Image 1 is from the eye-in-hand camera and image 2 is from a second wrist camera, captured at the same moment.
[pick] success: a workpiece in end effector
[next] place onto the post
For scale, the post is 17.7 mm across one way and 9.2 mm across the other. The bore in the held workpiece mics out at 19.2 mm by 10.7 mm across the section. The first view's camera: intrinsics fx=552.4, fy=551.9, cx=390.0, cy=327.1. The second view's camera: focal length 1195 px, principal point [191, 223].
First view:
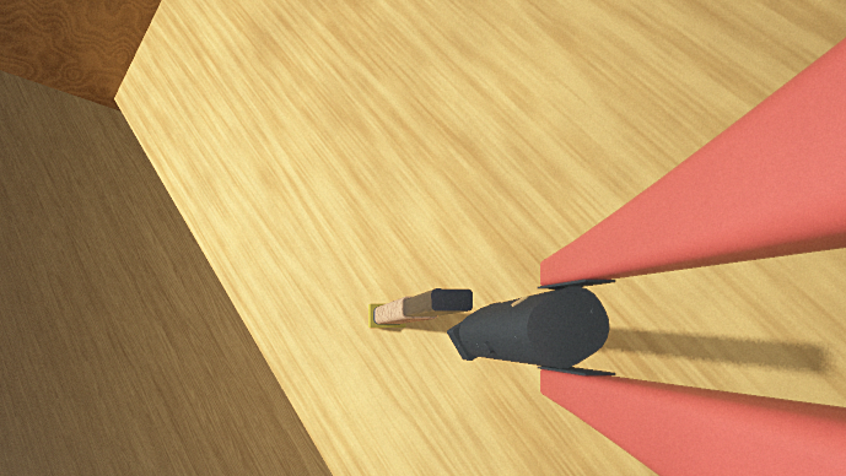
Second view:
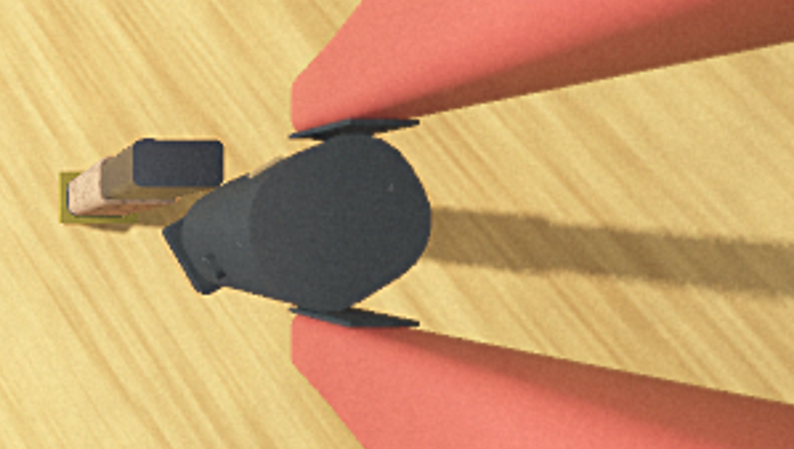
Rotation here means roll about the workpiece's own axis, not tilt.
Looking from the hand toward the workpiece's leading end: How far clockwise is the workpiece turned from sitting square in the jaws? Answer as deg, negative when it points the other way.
-30.6
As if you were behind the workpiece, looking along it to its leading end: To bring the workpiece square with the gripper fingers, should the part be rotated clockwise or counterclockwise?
Clockwise
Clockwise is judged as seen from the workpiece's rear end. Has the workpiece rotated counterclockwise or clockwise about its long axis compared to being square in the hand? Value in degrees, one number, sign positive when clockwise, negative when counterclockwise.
-30.6
